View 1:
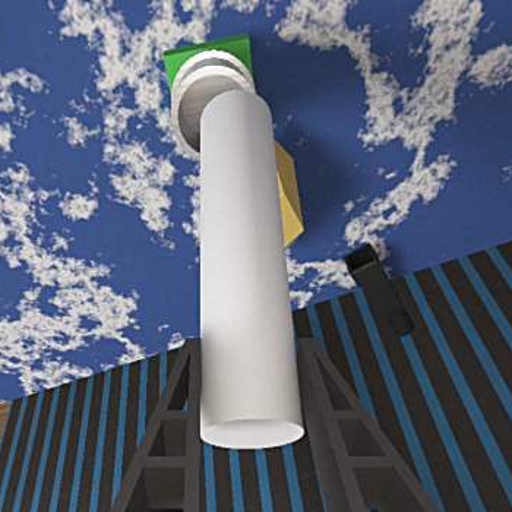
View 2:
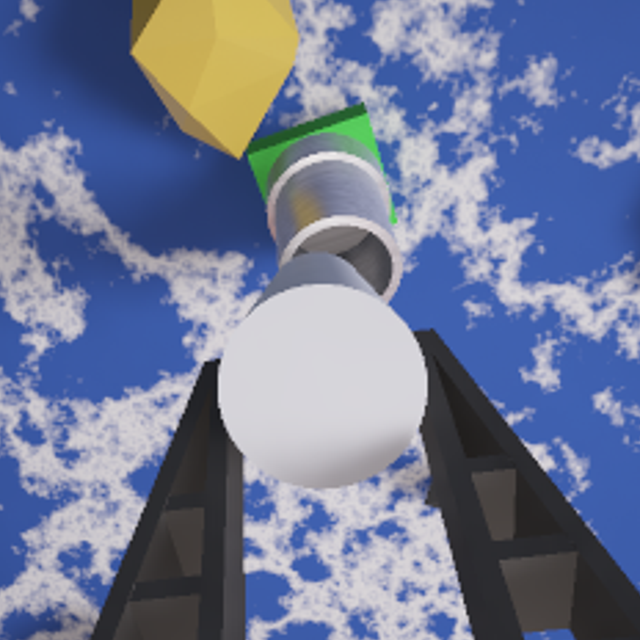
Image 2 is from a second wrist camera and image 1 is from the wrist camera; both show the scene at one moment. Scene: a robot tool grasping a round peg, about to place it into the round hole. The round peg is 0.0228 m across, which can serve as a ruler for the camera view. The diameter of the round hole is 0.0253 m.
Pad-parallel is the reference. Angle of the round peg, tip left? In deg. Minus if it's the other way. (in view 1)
0
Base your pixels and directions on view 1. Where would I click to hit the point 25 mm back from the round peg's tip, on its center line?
[238, 181]
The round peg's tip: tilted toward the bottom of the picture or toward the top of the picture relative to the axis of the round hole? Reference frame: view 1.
up
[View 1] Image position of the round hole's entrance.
[214, 117]
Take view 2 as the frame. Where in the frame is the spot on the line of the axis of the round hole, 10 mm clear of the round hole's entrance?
[344, 294]
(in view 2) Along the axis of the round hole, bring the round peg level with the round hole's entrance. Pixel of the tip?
[313, 276]
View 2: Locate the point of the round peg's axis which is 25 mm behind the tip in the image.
[317, 313]
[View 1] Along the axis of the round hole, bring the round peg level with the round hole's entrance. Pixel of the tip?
[233, 117]
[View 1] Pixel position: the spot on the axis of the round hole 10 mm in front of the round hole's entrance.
[215, 123]
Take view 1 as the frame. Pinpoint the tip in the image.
[235, 124]
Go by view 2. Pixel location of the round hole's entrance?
[340, 272]
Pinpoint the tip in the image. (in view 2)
[316, 301]
